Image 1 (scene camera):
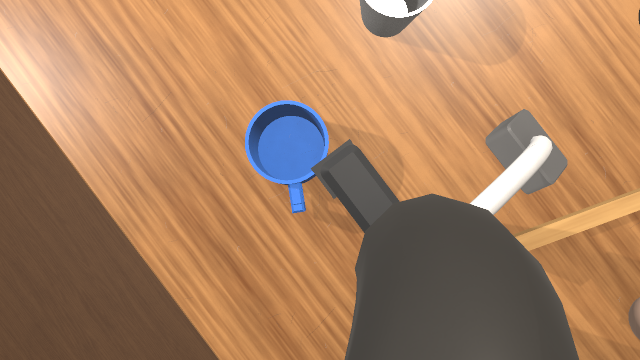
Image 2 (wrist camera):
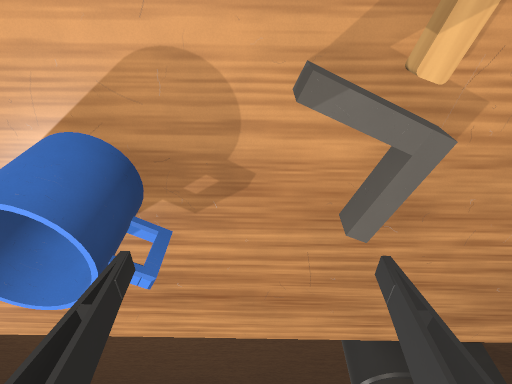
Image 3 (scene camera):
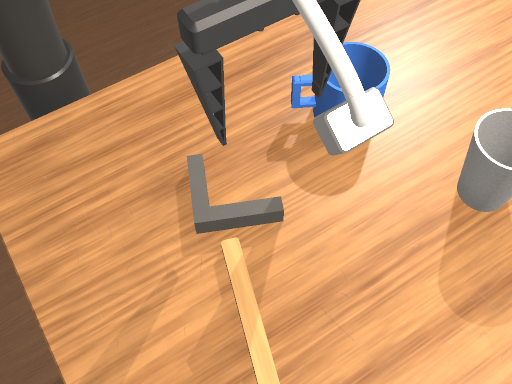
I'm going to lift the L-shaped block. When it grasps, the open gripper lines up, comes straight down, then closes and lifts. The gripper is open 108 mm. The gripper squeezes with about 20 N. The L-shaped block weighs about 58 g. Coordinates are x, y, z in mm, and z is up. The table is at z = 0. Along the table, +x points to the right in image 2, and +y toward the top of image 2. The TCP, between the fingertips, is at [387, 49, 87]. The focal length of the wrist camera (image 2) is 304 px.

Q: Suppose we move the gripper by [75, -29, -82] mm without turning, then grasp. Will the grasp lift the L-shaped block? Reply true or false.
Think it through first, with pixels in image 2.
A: Open fingertips: [286, 203] and [437, 206]
Their height above the table: 5 mm
Way in: clear.
The fingers overlap it by 18 mm from their tips.
Width at the pads: 23 mm
Once gripped, the pads press on it head-on.
Weight: about 58 g
Center of mass: [377, 151], 47 mm horizontally from the middle of where it's gripped
The pads can hold that.
Answer: true

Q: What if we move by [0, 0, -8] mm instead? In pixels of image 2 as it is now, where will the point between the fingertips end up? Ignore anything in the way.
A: [255, 250]

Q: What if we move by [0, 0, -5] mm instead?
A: [255, 253]
